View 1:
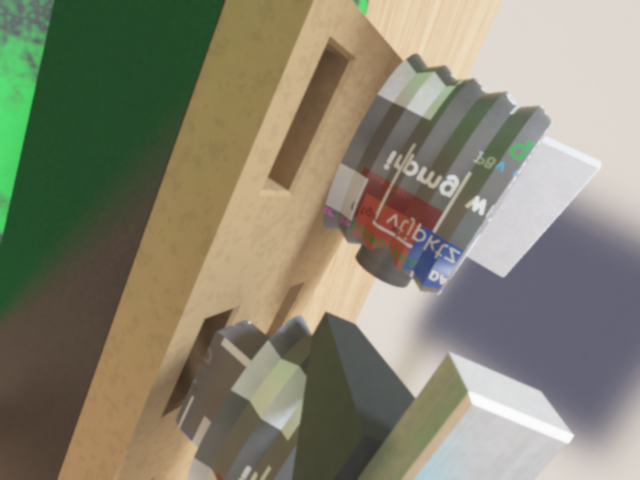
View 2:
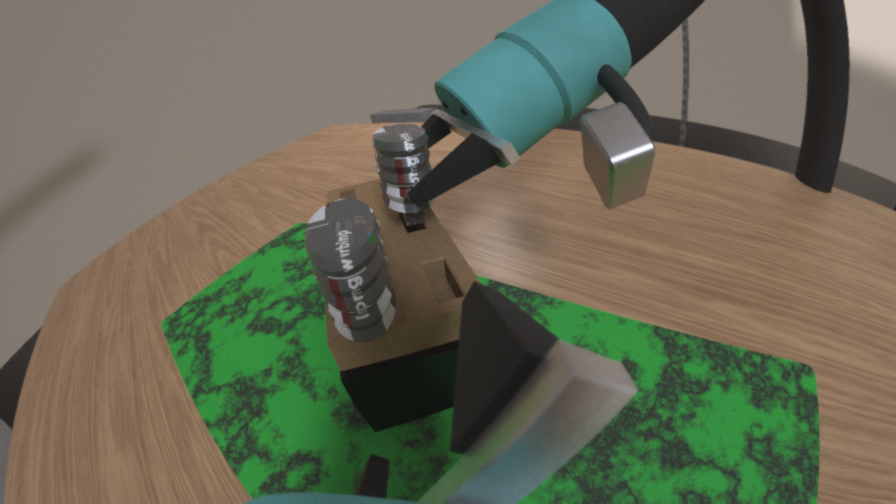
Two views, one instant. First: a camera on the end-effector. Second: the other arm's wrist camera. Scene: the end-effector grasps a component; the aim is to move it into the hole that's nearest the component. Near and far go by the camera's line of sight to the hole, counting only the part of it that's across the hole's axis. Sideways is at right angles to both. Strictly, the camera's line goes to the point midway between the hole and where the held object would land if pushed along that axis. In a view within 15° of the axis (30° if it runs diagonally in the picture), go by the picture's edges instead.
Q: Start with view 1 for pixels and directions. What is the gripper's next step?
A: It's lined up and straight, so slide it straight in.
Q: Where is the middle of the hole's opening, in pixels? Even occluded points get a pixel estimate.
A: [200, 361]
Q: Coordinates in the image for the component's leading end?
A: [209, 369]
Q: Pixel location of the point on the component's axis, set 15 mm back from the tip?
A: [249, 407]
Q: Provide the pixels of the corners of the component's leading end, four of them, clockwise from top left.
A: [215, 331], [243, 320], [204, 401], [175, 419]
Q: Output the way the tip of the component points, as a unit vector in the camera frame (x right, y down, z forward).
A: [-0.77, -0.53, 0.35]
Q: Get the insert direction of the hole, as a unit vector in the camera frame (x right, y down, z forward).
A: [-0.77, -0.53, 0.35]
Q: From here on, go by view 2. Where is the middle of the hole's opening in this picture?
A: [411, 219]
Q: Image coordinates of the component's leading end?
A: [410, 214]
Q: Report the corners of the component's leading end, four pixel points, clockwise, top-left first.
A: [398, 207], [413, 203], [424, 222], [407, 226]
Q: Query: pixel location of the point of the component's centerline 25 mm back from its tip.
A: [405, 177]
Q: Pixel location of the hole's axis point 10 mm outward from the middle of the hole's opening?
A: [409, 205]
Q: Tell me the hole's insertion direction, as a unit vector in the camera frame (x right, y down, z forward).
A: [0.09, 0.84, 0.53]
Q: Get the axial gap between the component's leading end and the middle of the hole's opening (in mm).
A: 3.5
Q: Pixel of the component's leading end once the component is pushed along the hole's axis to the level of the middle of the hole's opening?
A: [411, 219]
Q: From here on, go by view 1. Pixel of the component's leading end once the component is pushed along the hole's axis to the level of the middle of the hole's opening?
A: [200, 361]
